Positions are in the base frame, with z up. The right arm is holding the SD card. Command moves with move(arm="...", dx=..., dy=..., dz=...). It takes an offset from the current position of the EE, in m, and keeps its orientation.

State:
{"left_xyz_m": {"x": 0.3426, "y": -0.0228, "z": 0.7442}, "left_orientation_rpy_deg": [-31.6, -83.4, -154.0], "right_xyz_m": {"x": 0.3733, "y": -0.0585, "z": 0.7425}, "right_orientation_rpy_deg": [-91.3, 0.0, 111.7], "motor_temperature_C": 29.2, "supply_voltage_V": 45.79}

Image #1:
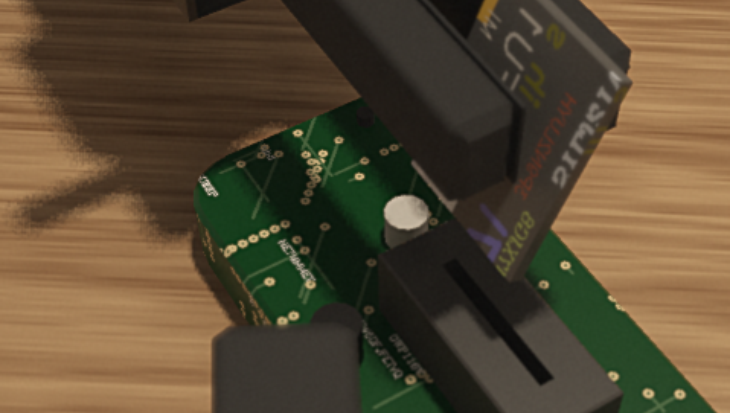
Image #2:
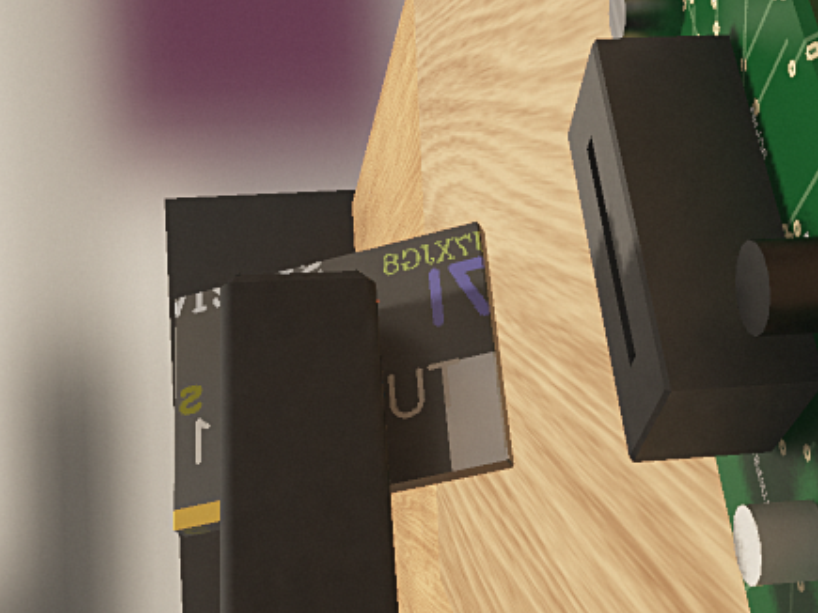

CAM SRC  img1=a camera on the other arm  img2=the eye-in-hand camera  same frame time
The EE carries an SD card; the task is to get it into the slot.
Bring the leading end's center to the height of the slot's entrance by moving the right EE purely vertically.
move(arm="right", dx=0.0000, dy=0.0000, dz=-0.0122)

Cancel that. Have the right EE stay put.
move(arm="right", dx=0.0000, dy=0.0000, dz=0.0000)
